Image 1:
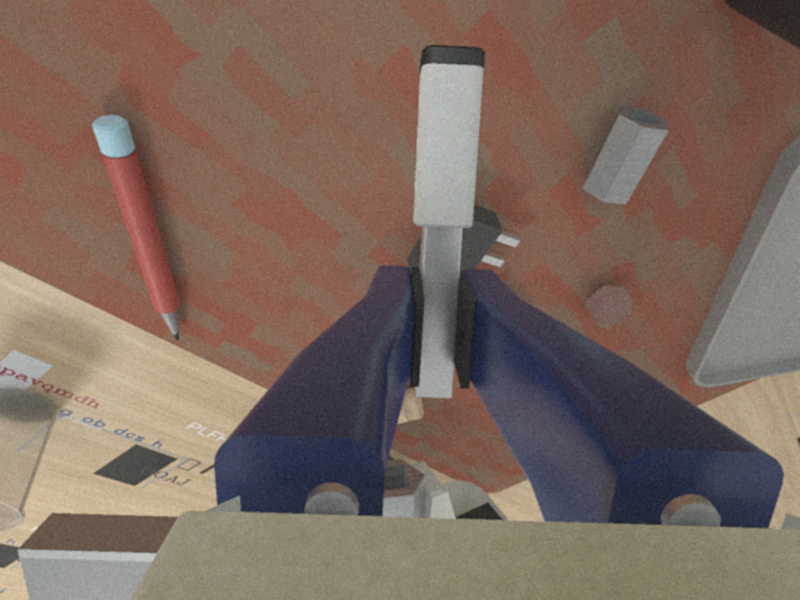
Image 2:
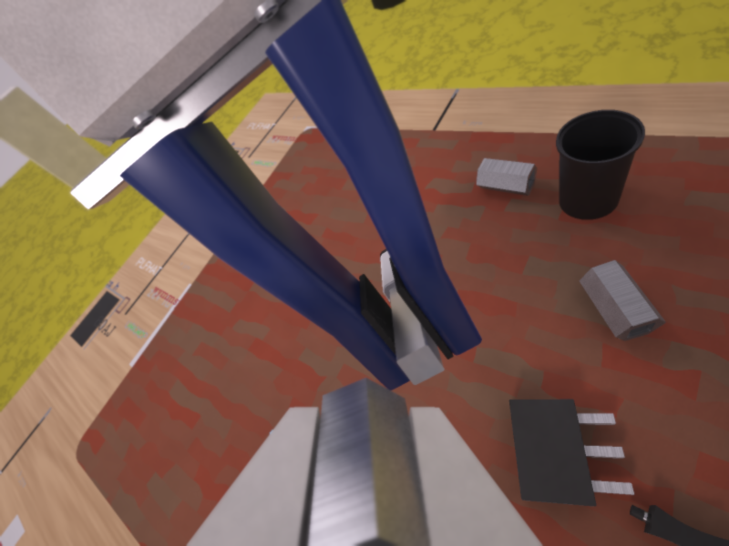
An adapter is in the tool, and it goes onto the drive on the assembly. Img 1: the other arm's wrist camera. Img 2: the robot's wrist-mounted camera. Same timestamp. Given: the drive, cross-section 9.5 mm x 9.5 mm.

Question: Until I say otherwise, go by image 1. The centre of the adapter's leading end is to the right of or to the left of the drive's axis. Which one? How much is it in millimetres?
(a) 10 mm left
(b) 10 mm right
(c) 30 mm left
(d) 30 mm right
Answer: a
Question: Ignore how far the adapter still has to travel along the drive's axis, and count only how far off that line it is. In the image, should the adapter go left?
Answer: No
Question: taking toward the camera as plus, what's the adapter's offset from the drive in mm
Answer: +11 mm
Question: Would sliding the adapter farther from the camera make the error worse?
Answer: No
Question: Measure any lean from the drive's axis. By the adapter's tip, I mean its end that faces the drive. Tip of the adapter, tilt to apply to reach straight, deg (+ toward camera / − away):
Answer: -2°
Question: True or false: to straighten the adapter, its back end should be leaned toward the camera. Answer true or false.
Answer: true
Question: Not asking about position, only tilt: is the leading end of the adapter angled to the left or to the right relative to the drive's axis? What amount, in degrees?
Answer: 2 degrees left
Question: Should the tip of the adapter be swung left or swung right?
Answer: It should be swung right.
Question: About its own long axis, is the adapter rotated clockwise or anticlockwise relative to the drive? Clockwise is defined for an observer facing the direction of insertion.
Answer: Clockwise
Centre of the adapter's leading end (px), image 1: (388, 477)
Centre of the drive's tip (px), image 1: (432, 390)
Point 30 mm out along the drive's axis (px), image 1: (426, 489)
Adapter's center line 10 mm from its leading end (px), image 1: (389, 511)
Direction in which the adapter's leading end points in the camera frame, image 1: [0.00, -0.97, -0.24]
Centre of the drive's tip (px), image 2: (420, 365)
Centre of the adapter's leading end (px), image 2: (362, 414)
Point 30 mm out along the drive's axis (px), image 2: (440, 463)
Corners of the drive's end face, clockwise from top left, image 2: (395, 361), (427, 344), (445, 370), (414, 385)
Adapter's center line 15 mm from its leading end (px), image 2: (365, 478)
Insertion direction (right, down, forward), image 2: [0.02, -0.37, 0.93]
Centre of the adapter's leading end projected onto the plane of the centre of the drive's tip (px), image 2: (364, 357)
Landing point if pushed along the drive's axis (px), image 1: (391, 404)
